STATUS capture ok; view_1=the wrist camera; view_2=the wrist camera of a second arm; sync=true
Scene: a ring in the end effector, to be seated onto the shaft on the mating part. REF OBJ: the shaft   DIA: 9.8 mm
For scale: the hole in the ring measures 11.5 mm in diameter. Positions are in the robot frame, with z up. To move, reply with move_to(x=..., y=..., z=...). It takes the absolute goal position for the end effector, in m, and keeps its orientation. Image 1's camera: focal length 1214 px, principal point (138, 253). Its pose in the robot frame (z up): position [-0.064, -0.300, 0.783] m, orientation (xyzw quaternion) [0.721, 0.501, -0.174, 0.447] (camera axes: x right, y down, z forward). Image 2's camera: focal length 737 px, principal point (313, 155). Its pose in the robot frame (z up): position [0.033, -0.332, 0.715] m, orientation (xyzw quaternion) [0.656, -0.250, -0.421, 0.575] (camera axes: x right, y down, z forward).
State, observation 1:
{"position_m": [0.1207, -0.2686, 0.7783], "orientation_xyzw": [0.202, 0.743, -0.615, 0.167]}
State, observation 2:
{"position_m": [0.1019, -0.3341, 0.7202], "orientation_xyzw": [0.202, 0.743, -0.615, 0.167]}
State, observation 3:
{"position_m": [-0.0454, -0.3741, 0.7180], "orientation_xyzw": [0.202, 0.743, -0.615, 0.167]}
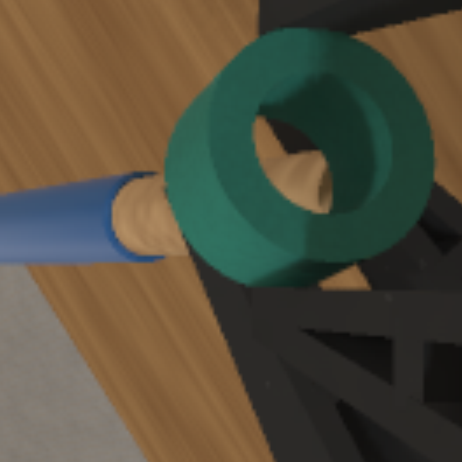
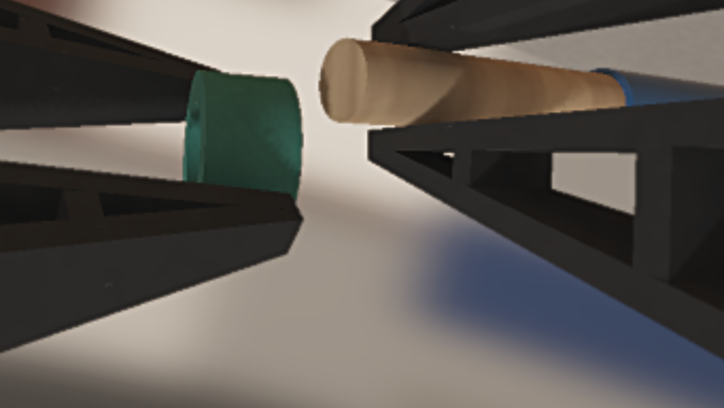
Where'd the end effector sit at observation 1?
[0.1207, -0.2686, 0.7783]
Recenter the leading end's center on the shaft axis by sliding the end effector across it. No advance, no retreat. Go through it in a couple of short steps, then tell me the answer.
Now at [-0.0454, -0.3741, 0.7180]
Move by [0.0065, 0.0019, -0.0097]
x: -0.0454 + 0.0065 = -0.0389
y: -0.3741 + 0.0019 = -0.3722
z: 0.7180 - 0.0097 = 0.7083
Answer: move_to(x=-0.0389, y=-0.3722, z=0.7083)
